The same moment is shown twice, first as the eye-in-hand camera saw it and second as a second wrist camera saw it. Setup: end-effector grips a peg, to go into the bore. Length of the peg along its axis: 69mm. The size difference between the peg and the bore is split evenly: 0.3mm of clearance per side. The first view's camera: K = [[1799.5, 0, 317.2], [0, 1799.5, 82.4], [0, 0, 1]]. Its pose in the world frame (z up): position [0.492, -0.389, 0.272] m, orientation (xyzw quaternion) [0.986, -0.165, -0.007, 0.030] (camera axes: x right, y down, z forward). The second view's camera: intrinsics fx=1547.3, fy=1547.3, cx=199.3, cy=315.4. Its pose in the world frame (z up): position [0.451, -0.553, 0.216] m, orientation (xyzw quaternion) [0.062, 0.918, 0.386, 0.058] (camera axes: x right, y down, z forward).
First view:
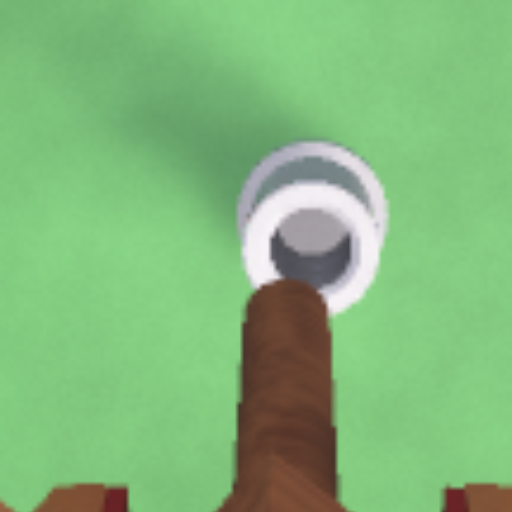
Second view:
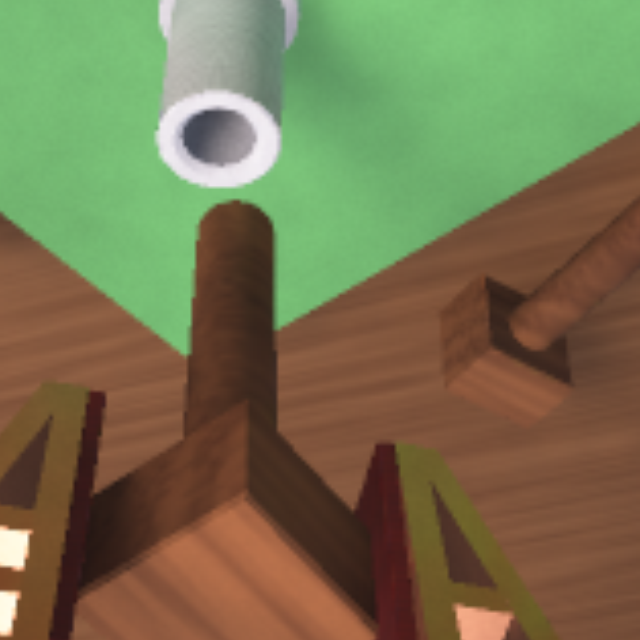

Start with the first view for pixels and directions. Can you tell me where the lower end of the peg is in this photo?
(286, 318)
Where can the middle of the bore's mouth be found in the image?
(310, 250)
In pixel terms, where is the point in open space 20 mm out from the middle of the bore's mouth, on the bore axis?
(309, 277)
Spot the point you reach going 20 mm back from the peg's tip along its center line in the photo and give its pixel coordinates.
(286, 402)
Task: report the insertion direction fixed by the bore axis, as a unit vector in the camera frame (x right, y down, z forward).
[0.00, -0.06, 1.00]
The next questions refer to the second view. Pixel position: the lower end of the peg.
(235, 234)
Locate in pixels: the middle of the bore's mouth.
(218, 143)
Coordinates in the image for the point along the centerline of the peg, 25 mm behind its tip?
(232, 343)
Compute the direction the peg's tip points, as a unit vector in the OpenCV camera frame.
[0.03, -0.53, 0.85]
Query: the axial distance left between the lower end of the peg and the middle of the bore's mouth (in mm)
22.1
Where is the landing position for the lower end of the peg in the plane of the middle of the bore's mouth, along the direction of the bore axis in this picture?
(242, 122)
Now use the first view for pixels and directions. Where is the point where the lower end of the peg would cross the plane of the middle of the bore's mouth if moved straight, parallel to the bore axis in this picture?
(290, 283)
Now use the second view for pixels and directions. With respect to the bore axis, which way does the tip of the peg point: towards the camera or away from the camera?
away
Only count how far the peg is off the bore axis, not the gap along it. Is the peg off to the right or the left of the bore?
It's off to the right.
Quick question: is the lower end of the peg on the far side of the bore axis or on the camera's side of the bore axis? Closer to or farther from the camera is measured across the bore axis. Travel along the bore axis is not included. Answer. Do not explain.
camera's side
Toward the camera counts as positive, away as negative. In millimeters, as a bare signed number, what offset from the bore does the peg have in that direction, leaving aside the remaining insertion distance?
3.8
